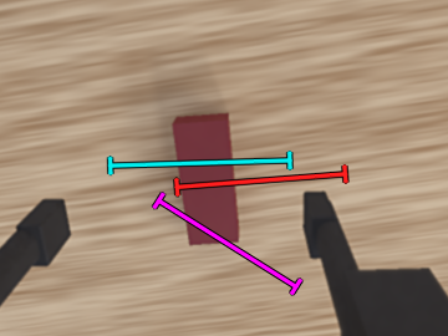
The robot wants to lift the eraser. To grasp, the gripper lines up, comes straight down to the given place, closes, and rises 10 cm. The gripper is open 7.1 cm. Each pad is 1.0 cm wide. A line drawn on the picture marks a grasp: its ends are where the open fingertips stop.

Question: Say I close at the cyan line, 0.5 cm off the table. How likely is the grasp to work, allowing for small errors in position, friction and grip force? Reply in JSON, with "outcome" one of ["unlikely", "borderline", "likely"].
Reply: {"outcome": "likely"}
